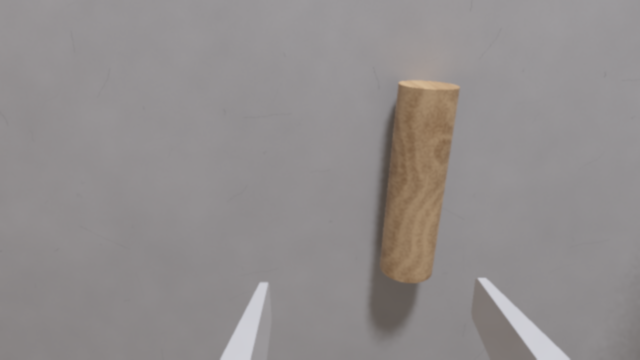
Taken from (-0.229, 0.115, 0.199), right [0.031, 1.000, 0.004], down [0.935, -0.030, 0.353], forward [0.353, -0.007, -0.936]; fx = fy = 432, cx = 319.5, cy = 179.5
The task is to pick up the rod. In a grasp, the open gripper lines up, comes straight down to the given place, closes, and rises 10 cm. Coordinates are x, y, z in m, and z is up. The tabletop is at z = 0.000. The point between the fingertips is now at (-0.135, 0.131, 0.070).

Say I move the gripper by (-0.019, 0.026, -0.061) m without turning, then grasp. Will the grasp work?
Yes
